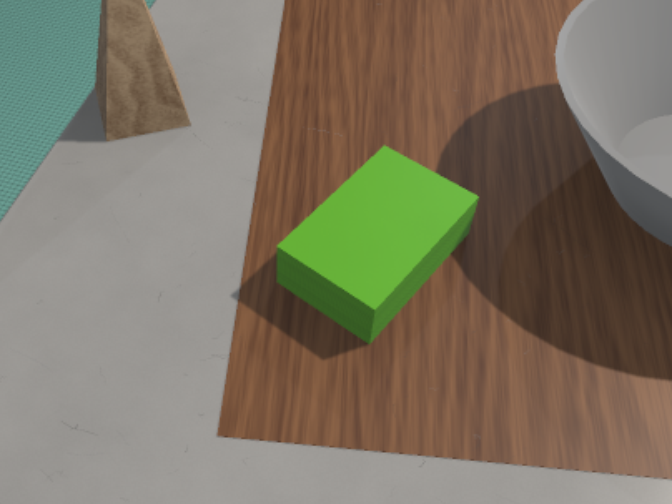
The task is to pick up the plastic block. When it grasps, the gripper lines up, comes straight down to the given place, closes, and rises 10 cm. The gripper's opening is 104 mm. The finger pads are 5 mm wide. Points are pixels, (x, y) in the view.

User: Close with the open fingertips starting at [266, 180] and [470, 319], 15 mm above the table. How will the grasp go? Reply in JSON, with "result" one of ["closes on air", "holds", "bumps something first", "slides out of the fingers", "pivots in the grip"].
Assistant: {"result": "holds"}
